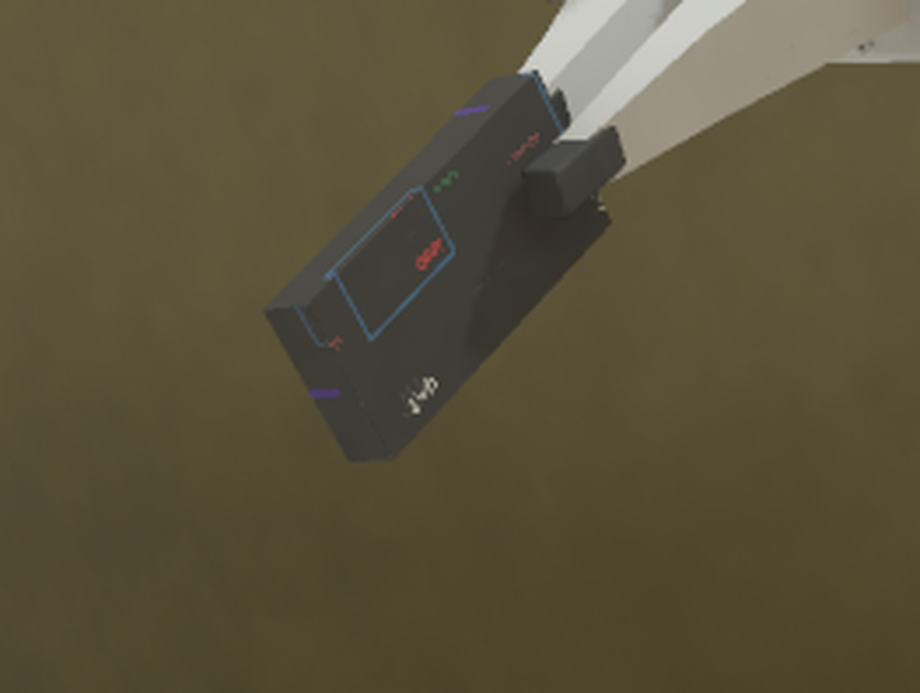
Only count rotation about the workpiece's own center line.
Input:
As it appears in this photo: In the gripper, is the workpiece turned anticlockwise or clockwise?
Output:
anticlockwise
